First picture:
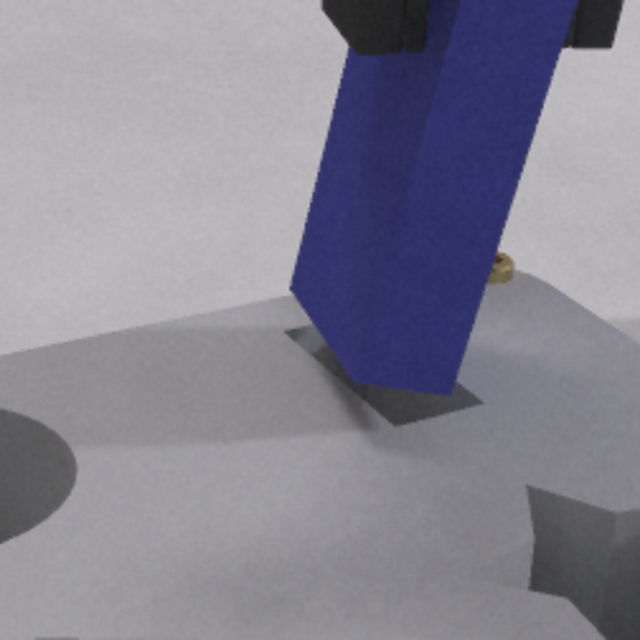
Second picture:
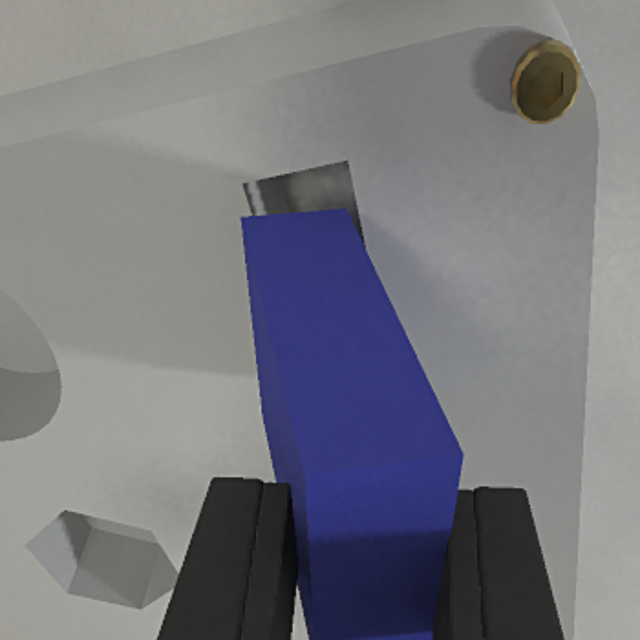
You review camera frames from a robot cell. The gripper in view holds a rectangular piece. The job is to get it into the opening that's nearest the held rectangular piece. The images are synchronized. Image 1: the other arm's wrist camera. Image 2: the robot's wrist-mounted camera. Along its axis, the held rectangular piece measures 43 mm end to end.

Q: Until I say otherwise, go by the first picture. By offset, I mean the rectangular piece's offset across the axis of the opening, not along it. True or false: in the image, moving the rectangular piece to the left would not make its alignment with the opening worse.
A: False
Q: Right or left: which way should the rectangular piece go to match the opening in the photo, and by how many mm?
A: Right, 1.7 mm
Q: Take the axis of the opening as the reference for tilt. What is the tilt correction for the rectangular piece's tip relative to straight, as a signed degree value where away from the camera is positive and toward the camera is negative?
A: +7°
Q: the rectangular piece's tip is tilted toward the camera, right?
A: yes
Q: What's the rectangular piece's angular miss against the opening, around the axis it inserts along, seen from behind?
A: 13 degrees clockwise
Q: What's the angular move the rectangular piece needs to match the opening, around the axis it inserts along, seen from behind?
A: 13 degrees counterclockwise
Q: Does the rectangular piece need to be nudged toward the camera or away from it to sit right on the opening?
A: Away from it
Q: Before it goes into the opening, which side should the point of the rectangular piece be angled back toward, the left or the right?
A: It should be angled back toward the right.
